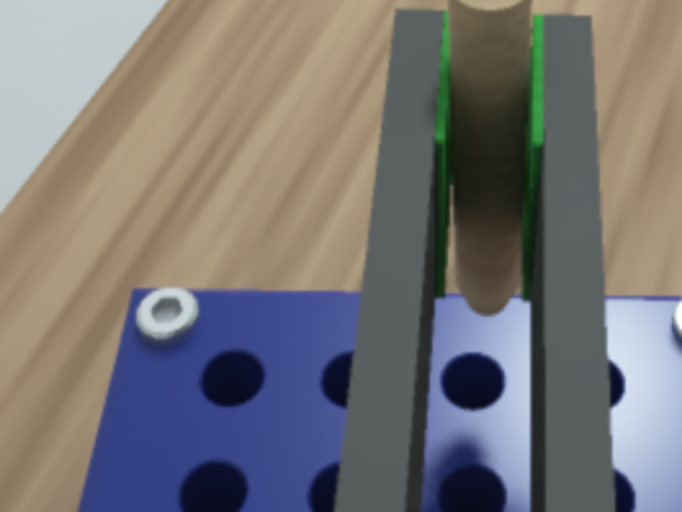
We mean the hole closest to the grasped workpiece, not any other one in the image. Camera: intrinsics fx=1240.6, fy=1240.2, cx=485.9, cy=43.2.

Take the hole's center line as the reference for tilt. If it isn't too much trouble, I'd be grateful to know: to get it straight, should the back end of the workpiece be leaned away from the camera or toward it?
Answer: Away
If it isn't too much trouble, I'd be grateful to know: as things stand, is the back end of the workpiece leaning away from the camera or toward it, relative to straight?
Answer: Toward
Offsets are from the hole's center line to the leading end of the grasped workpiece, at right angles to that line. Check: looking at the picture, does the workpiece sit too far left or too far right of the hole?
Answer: Too far right
